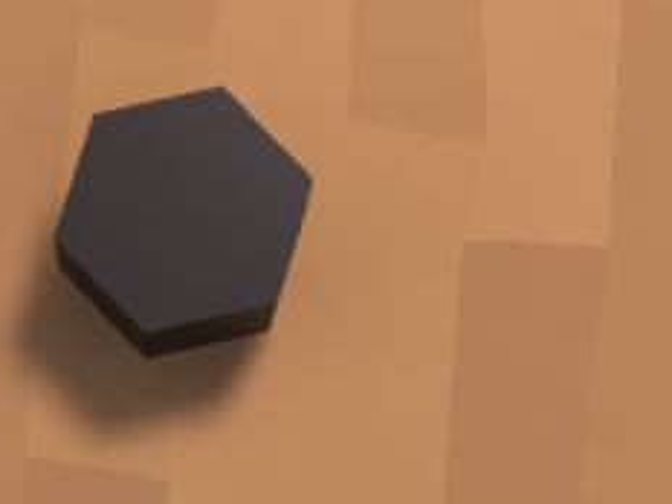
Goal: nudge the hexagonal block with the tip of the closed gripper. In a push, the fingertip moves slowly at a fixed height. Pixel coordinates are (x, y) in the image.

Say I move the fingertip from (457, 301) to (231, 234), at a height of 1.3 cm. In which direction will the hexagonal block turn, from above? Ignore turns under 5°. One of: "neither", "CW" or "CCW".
neither
